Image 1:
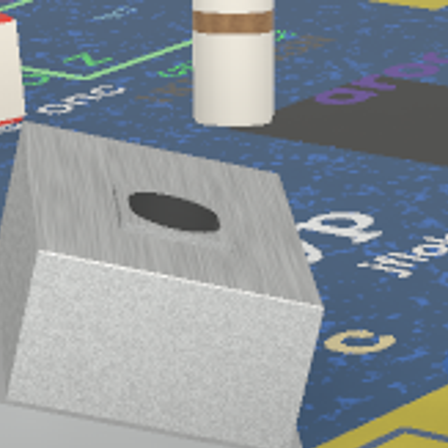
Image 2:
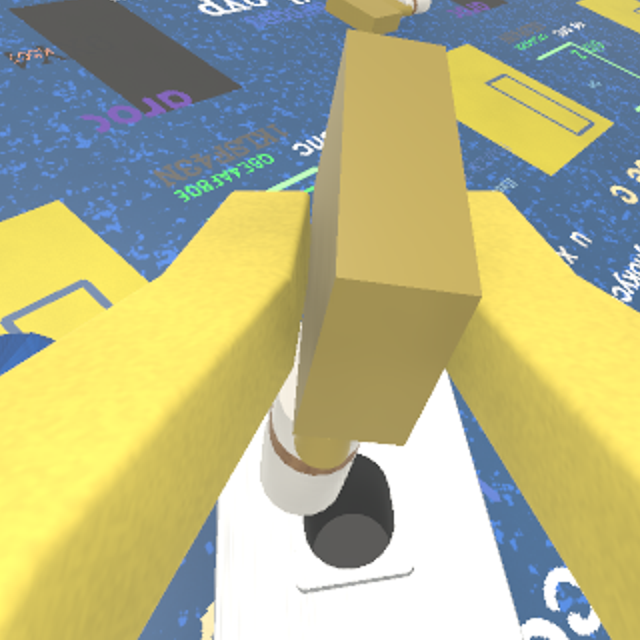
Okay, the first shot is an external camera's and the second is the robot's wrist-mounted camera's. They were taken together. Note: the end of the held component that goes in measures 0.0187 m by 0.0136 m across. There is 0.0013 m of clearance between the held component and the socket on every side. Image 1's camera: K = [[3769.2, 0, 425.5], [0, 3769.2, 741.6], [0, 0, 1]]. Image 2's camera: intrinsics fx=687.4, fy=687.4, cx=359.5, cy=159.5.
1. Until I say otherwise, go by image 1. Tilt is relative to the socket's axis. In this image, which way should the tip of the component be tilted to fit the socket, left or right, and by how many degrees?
Left, 13 degrees
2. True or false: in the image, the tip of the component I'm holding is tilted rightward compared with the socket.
True
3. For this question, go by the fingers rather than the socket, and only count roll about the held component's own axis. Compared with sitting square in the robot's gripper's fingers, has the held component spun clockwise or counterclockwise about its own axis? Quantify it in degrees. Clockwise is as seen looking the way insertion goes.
Clockwise, 1°
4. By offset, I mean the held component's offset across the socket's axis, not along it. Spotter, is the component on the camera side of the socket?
No
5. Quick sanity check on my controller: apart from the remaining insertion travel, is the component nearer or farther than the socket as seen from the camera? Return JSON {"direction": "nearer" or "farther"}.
{"direction": "farther"}
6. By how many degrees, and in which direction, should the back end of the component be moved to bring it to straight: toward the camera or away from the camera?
6°, toward the camera
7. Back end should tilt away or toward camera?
toward
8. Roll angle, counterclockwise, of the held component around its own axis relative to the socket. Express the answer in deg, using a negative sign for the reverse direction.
-8
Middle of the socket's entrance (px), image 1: (174, 212)
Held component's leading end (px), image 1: (233, 119)
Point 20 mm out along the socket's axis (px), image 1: (199, 102)
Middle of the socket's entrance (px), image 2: (347, 506)
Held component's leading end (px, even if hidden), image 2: (302, 457)
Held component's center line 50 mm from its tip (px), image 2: (361, 268)
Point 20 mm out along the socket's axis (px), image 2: (341, 445)
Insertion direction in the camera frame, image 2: [0.04, 0.80, 0.59]
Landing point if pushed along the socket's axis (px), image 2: (311, 513)
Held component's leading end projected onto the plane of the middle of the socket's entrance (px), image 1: (210, 219)
